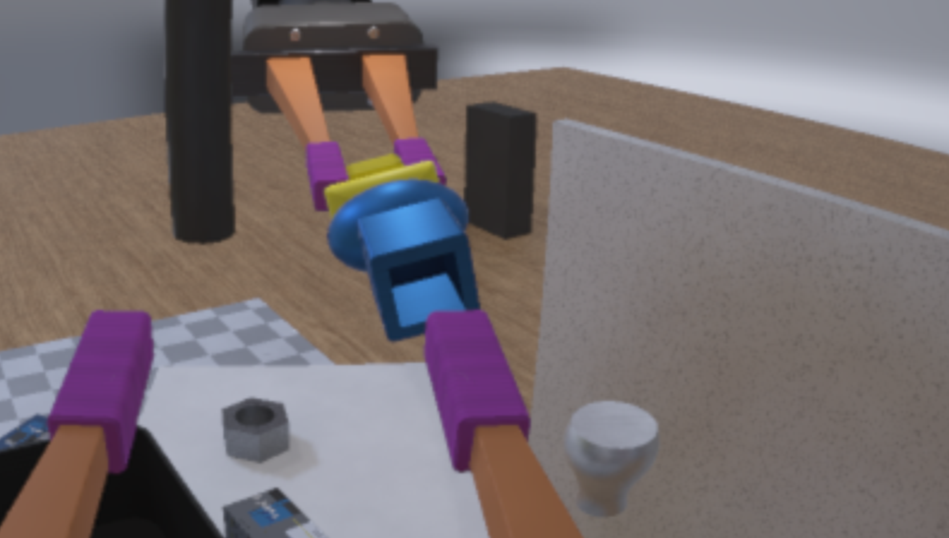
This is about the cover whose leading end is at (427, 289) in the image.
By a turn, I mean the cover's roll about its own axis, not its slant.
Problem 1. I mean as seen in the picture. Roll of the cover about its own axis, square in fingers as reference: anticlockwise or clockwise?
Anticlockwise
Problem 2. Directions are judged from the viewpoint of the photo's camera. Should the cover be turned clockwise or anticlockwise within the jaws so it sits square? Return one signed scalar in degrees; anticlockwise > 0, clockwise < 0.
-12
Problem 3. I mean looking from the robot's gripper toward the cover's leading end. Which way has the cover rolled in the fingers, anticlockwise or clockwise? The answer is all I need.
Clockwise
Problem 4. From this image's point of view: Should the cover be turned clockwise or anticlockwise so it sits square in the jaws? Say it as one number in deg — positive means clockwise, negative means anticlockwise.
12
